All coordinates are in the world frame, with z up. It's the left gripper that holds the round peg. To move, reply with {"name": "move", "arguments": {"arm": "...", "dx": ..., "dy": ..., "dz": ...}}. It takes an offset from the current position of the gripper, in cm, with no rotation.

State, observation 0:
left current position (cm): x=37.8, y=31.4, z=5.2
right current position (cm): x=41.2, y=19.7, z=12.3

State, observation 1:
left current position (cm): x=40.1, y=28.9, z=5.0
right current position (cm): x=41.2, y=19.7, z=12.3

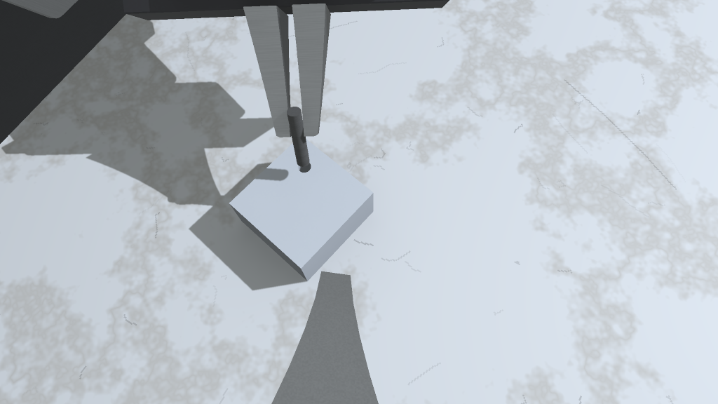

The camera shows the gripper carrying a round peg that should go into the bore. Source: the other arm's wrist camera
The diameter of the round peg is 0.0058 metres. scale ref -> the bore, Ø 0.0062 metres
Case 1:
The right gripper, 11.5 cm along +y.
{"name": "move", "arguments": {"arm": "right", "dx": 0.0, "dy": 11.5, "dz": 0.0}}

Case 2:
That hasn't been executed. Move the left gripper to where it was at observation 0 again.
{"name": "move", "arguments": {"arm": "left", "dx": -2.3, "dy": 2.5, "dz": 0.2}}
